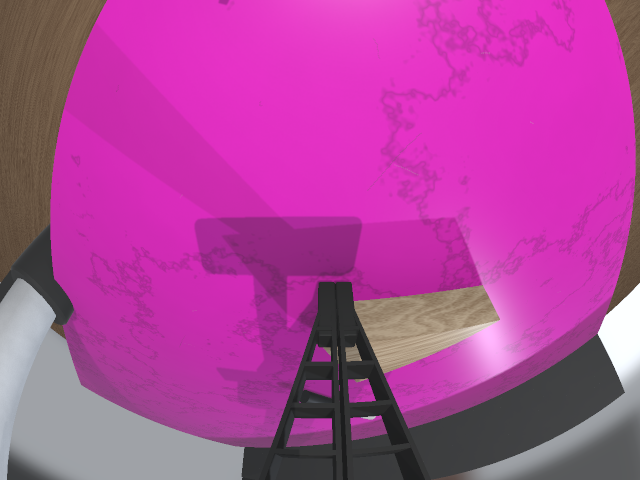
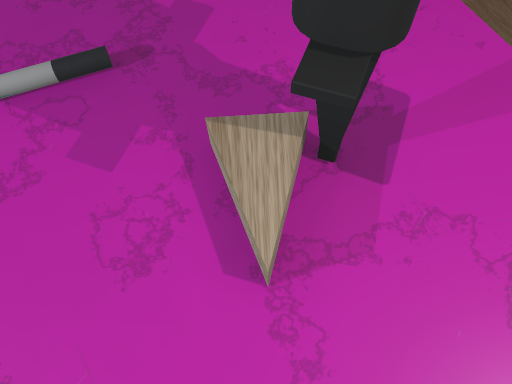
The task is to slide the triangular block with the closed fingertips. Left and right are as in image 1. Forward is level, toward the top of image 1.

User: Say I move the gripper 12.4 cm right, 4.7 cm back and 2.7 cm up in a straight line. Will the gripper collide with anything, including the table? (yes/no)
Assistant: yes
